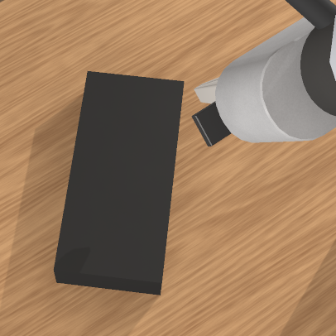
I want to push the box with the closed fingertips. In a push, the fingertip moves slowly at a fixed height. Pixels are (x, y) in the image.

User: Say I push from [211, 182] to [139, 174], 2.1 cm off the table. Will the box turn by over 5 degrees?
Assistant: No
